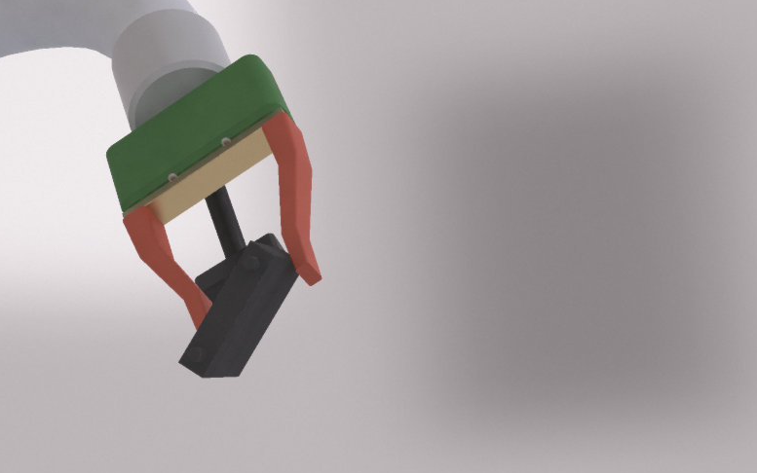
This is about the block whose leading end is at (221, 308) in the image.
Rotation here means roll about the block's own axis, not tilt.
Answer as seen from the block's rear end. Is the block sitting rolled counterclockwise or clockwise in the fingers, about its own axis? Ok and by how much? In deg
clockwise, 27 degrees
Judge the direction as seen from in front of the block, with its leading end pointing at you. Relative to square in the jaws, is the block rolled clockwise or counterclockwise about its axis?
counterclockwise
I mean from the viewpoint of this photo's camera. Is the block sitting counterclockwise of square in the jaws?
yes
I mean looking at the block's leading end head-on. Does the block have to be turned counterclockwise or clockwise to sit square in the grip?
clockwise
